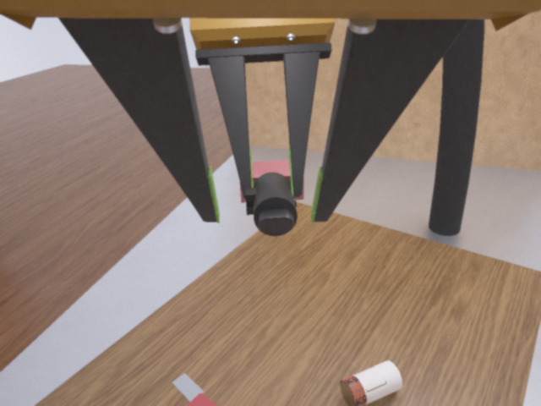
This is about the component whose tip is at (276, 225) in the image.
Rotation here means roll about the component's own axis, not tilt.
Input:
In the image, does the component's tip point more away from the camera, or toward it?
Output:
toward
